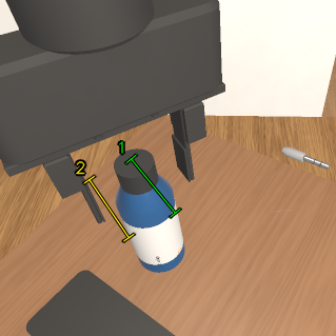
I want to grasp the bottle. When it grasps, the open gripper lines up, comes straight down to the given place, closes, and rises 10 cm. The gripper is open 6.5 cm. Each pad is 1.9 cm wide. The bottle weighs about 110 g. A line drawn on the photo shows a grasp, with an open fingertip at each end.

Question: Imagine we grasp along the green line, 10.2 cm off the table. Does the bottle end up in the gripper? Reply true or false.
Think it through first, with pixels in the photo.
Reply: Open fingertips: [131, 159] and [175, 213]
Way in: clear.
The fingers overlap it by 1.9 cm from their tips.
Width at the pads: 2.9 cm
Once gripped, the pads press on it head-on.
Weight: about 110 g
Center of mass: [151, 219], 0.5 cm horizontally from the middle of where it's gripped
The pads can hold that.
Answer: true
